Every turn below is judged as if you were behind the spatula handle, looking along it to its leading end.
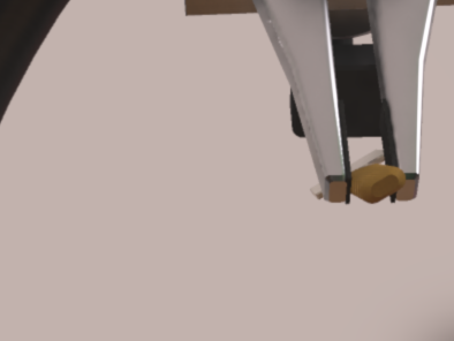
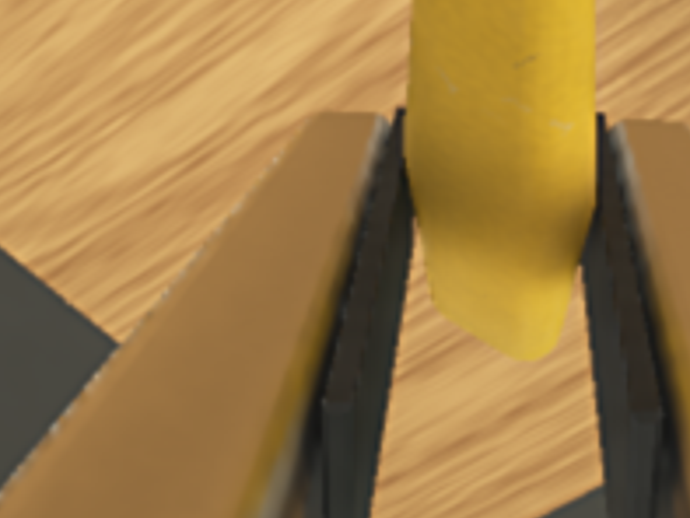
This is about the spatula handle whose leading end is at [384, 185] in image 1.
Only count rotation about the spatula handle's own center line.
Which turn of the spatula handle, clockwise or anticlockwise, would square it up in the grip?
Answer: Anticlockwise
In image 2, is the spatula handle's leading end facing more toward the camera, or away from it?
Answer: Away
